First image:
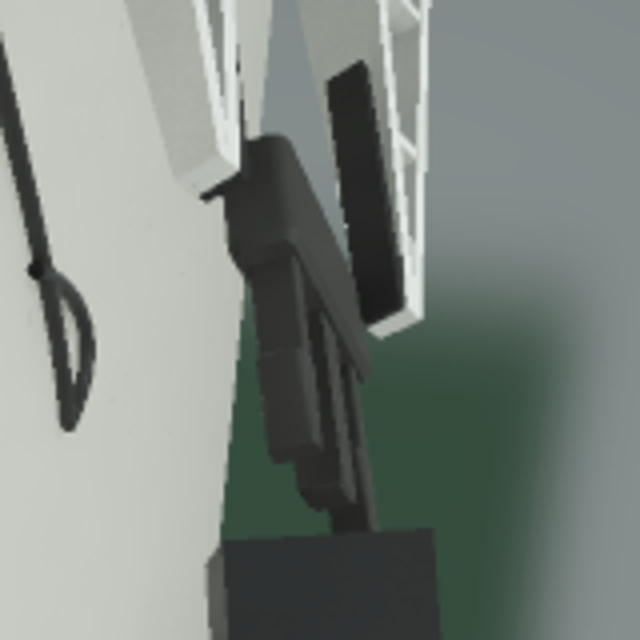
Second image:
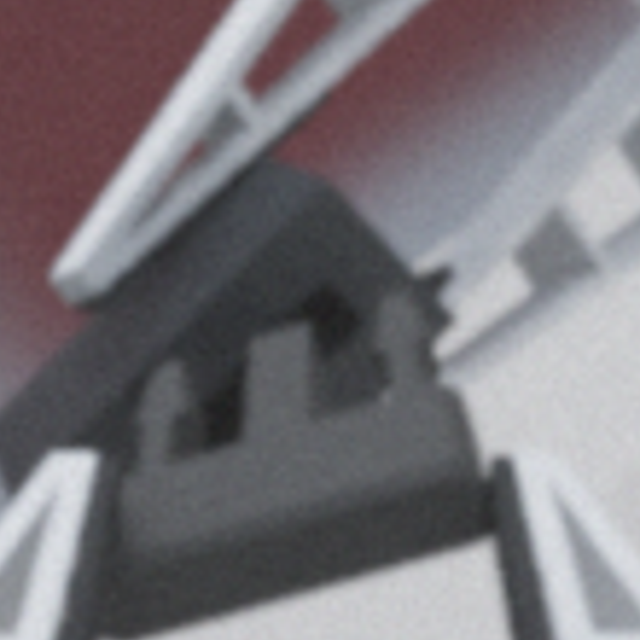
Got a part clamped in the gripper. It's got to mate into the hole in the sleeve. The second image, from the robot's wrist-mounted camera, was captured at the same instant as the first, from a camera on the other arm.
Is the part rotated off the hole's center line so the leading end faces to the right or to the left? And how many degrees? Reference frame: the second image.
15 degrees right
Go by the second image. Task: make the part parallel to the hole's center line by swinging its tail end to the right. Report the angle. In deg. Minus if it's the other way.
15
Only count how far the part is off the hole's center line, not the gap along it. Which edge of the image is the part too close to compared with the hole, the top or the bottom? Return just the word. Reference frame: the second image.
top
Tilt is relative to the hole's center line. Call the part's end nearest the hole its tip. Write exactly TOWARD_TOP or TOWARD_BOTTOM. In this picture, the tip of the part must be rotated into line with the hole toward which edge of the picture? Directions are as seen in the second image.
TOWARD_BOTTOM
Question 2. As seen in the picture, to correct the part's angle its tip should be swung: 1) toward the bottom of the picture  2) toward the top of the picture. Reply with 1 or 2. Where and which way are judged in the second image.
1
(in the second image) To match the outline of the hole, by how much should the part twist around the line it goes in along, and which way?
Anticlockwise, 22°.
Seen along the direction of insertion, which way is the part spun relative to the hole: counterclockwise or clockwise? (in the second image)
It's spun clockwise.
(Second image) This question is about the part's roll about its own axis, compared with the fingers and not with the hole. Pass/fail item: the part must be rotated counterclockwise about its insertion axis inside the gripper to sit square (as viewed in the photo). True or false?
False
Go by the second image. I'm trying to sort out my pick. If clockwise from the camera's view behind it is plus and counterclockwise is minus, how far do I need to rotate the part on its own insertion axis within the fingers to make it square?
19°
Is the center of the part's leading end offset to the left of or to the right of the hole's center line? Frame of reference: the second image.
right
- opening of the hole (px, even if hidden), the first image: (302, 549)
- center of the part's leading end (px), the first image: (327, 499)
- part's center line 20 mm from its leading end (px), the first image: (308, 341)
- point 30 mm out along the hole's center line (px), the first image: (283, 283)
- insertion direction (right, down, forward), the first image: [0.07, 1.00, -0.05]
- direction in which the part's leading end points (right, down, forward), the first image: [0.11, 0.91, -0.40]
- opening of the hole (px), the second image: (240, 408)
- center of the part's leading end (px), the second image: (288, 351)
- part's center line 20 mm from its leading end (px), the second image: (286, 455)
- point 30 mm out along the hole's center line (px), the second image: (329, 493)
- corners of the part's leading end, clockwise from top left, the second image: (152, 368), (408, 288), (424, 335), (171, 412)
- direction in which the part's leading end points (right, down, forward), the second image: [0.00, -0.41, 0.91]
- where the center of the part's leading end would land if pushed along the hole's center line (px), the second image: (275, 342)
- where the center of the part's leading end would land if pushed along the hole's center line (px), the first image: (331, 543)
